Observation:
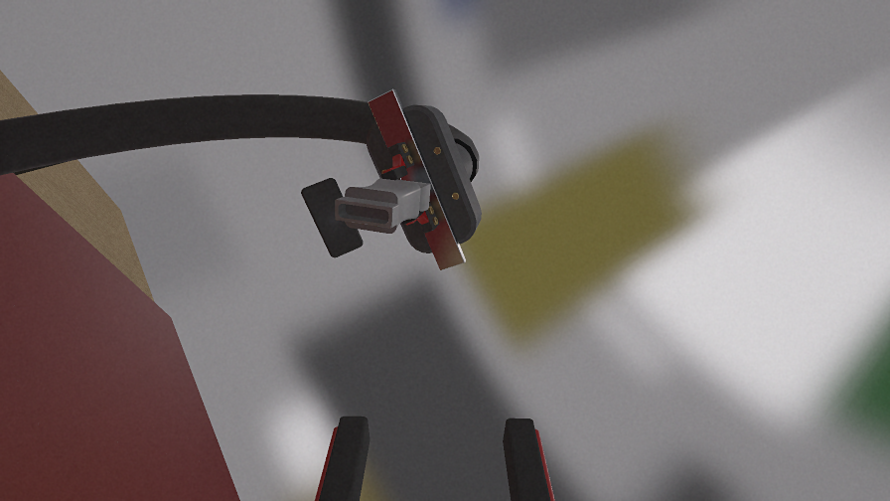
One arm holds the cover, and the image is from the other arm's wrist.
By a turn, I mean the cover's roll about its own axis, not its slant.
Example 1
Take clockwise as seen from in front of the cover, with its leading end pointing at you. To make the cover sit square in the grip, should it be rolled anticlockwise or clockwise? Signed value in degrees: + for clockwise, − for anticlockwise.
-28
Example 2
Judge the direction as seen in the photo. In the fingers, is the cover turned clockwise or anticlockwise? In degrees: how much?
clockwise, 28°
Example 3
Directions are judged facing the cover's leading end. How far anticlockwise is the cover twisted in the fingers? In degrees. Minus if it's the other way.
-28
